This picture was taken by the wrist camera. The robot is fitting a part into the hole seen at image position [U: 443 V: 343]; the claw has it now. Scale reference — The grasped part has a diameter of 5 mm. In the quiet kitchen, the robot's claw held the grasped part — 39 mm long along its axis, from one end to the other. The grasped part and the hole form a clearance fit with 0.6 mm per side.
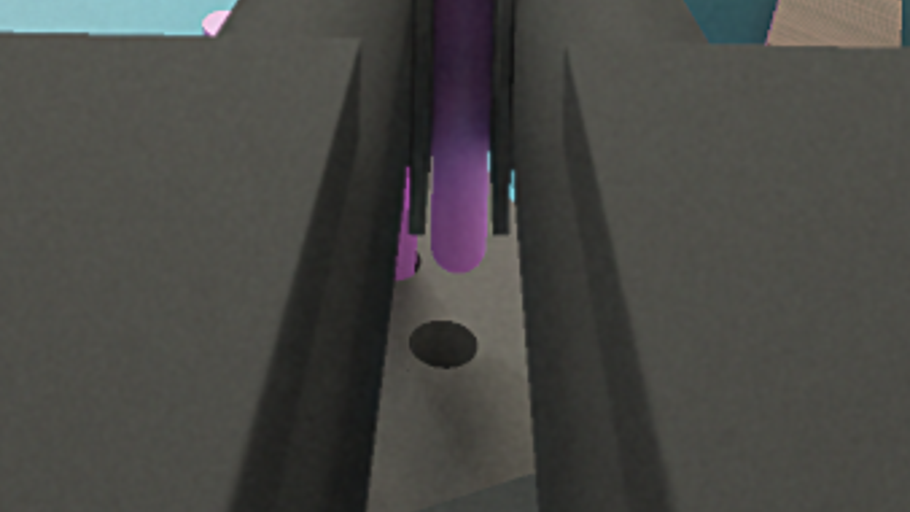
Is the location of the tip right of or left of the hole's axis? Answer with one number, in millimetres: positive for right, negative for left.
0.5
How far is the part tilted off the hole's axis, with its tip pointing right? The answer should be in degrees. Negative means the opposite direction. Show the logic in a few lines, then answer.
Tip at (458,266)
20 mm back along its center line: (462,79)
If it were straight, that would be at (479,78)
The difference has a component of 17.0 px left
At about 11.76 px/mm, that's 17.0 / 11.76 = 1.4 mm
Its back end leans asin(1.4 / 20) = 4° that way, so its tip points right
=> 4
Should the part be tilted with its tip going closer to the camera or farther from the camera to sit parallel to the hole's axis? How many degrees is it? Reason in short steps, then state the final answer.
If it were straight, the part would be seen about 51° from end-on
It's seen about 50° from end-on
Its back end leans 51 - 50 = 1° closer to the camera, so its tip points farther from the camera
=> closer, 1°
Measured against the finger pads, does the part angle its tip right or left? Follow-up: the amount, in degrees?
0°
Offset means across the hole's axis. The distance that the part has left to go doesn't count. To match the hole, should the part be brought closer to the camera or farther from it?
Closer
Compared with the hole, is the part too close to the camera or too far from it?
Too far
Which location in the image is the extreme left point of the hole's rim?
(409,340)
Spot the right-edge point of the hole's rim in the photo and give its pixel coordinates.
(478,347)
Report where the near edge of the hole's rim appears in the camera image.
(440,368)
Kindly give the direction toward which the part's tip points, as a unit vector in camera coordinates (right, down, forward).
[-0.04, 0.91, 0.42]
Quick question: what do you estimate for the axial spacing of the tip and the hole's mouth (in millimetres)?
4.3 mm
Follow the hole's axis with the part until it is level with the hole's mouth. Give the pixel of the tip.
(453,304)
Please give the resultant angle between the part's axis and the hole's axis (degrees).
4°
